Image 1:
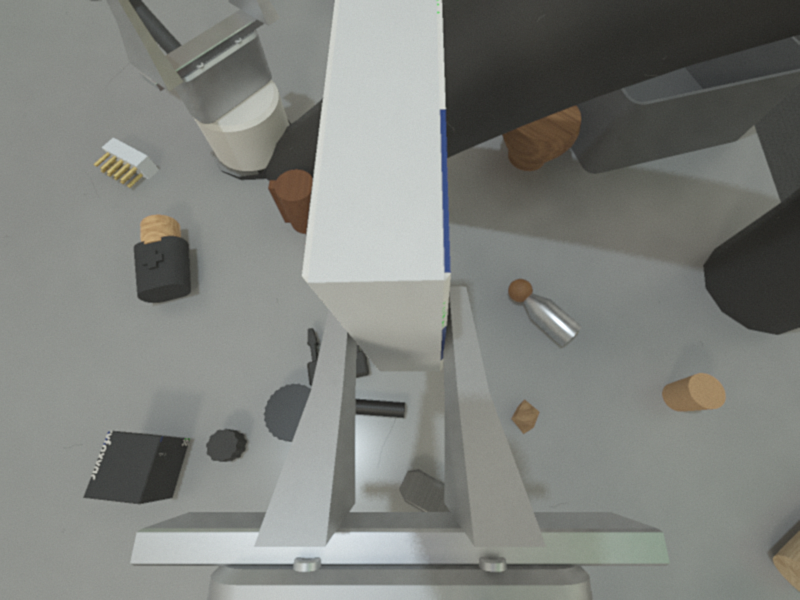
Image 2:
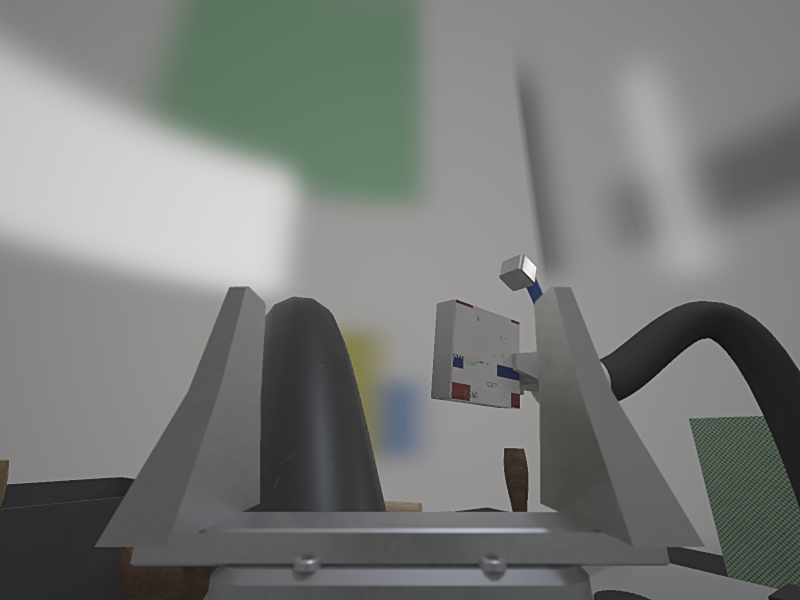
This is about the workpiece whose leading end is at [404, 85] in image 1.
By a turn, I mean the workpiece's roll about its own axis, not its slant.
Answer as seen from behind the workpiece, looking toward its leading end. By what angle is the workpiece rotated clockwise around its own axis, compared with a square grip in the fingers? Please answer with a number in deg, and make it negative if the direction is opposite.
-5
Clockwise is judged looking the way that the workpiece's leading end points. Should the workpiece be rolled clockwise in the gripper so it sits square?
yes
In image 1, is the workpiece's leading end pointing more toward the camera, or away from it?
away
